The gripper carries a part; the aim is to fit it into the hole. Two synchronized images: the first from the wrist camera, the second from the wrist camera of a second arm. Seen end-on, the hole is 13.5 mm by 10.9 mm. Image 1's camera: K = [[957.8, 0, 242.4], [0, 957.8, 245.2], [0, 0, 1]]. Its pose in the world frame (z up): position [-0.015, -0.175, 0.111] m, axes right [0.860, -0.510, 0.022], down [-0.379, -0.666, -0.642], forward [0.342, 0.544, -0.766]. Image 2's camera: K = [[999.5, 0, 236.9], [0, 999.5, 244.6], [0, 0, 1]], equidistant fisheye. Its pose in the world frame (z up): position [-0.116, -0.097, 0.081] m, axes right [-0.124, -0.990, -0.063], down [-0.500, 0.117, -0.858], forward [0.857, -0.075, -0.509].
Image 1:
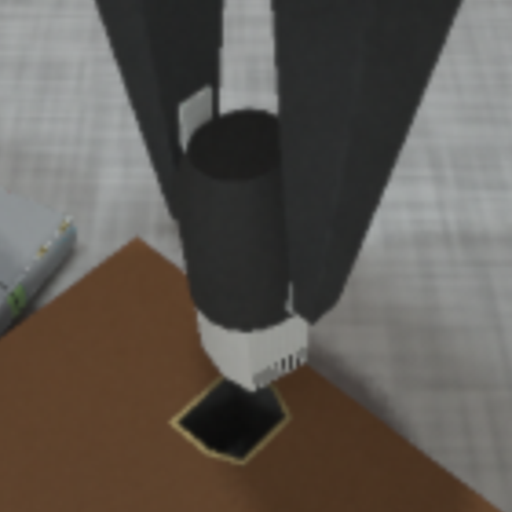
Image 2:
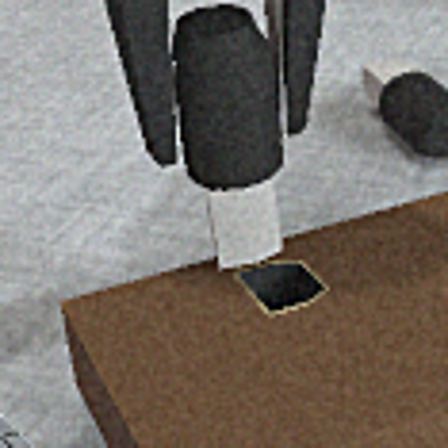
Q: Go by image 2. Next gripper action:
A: Swing the part's tail end 4° right and 4° away from the camera, pivoting on its tip. Twist it 16° counterclockwise, as seen from its tail end. Move the part 6 mm right and 6 mm toward the camera. Then push it straight in.
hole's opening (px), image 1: (236, 415)
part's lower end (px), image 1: (260, 351)
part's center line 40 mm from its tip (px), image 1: (241, 147)
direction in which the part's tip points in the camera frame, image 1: [0.07, 0.66, 0.75]
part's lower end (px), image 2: (246, 242)
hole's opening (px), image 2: (283, 284)
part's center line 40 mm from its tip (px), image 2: (213, 23)
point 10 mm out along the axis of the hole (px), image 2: (280, 232)
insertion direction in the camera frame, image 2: [0.06, 0.86, 0.51]
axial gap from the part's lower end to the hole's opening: 5 mm
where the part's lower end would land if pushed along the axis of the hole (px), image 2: (247, 266)
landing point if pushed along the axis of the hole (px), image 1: (259, 369)
